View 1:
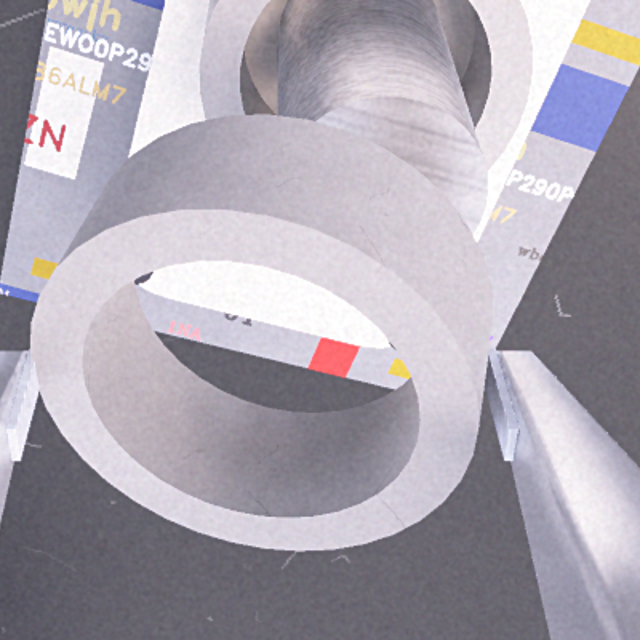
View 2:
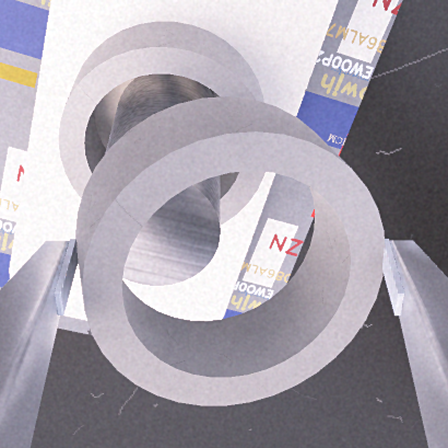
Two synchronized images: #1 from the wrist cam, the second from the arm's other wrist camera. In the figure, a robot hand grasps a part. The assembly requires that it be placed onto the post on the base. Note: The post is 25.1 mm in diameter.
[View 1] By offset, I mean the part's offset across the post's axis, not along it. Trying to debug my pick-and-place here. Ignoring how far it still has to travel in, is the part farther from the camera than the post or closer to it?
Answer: Farther
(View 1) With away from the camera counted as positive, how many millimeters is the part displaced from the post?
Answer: 6 mm
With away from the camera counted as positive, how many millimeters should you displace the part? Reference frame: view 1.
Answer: -6 mm
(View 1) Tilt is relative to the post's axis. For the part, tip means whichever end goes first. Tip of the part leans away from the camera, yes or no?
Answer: No
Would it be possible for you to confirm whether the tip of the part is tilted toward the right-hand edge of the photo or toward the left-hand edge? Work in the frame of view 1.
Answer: It is tilted toward the right-hand edge.
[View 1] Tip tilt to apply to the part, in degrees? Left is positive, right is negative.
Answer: +13°
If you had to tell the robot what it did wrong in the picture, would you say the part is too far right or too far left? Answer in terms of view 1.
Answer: I'd say it's too far left.
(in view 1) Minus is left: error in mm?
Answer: -12 mm
